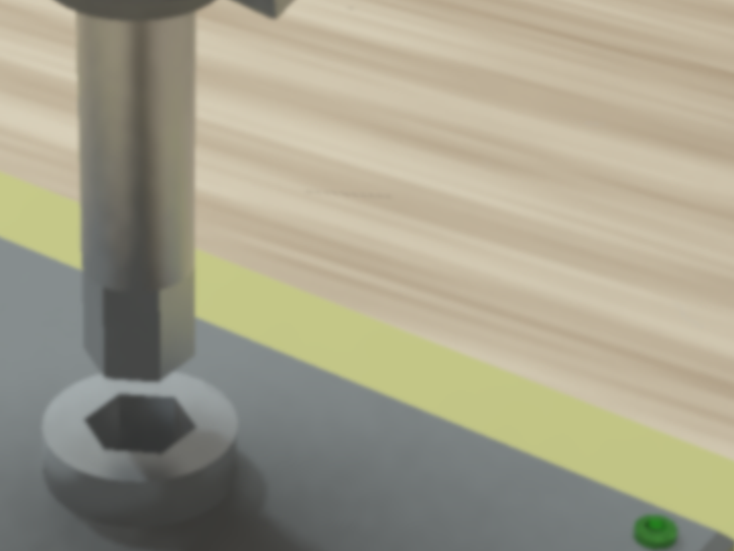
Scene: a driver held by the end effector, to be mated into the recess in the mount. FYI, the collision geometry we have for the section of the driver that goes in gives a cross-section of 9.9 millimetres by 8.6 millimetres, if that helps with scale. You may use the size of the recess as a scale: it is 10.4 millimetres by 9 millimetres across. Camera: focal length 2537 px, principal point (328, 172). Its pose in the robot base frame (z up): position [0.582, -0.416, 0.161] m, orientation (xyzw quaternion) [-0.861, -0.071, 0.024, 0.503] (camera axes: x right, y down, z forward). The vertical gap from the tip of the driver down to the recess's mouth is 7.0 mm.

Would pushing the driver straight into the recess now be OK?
Yes. It's lined up and straight, so push it straight in.
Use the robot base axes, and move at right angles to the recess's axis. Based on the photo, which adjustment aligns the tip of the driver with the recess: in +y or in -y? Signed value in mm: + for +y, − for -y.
-0.1
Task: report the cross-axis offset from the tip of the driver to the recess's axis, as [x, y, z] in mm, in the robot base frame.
[0.0, -0.1, 0.0]
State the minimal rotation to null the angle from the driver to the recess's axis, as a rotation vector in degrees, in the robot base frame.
[0, 0, 0]
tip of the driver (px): (139, 357)
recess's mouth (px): (140, 423)
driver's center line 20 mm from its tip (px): (137, 161)
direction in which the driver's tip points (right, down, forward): [-0.03, 0.87, 0.49]
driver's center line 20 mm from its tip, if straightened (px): (137, 162)
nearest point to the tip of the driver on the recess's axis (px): (139, 358)
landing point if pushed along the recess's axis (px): (139, 422)
